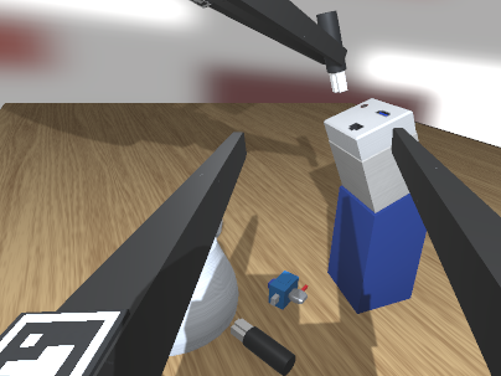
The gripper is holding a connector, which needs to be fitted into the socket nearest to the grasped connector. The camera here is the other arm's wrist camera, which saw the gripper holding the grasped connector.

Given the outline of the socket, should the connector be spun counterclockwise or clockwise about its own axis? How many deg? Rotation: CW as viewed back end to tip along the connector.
Hard to tell from this view: somewhere between 28° clockwise and 10° counterclockwise. I'd look again from closer, or from another side.
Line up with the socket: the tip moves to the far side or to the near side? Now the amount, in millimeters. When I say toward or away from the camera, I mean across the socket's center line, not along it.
Unclear from this view: probably between 12.0 mm to the near side and 2.0 mm to the near side. I'd look again from closer, or from another side.
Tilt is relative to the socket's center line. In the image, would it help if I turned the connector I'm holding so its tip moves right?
Yes
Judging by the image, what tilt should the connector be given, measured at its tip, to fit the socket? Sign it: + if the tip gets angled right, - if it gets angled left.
4°
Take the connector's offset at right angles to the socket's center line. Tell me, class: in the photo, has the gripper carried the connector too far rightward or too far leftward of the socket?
It has carried it too far leftward.
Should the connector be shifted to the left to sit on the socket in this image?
No
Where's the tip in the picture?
(340, 90)
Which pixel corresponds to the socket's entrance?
(356, 126)
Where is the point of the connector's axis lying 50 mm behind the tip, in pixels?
(327, 21)
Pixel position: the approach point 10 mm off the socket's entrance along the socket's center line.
(353, 115)
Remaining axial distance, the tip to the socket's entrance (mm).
29.7 mm
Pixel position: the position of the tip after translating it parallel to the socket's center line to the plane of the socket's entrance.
(349, 124)
